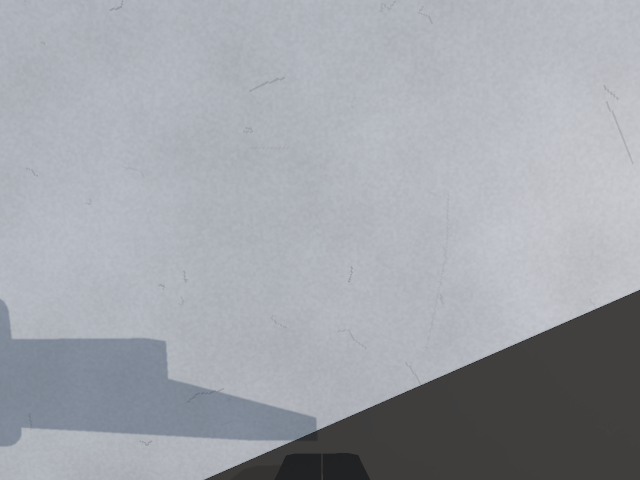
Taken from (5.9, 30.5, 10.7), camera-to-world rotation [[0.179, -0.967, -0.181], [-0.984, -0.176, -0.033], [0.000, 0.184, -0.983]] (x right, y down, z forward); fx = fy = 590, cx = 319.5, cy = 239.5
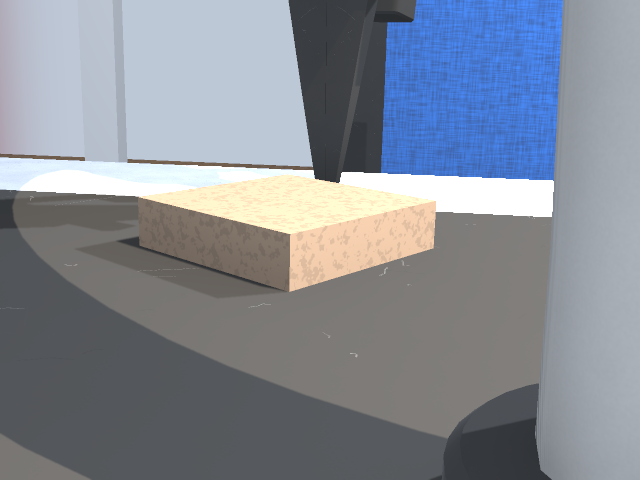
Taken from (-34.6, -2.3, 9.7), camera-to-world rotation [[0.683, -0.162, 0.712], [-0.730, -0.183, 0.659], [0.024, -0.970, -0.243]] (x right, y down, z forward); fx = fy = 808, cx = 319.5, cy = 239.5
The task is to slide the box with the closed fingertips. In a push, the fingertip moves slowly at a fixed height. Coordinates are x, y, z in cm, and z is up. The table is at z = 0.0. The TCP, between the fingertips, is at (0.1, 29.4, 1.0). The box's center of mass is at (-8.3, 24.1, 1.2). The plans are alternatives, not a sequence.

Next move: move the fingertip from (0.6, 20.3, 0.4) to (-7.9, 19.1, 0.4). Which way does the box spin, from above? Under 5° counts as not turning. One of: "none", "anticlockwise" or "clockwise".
clockwise

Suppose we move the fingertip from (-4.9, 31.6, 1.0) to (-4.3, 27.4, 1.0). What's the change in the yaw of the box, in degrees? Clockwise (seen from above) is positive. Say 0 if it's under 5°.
15

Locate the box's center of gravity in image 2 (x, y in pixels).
(288, 223)

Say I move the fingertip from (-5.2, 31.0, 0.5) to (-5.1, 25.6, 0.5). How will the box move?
It slides, and turns clockwise by about 25° (seen from above).

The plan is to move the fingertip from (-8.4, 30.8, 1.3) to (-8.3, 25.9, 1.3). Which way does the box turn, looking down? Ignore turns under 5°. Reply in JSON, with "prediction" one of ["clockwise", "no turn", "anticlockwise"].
{"prediction": "no turn"}
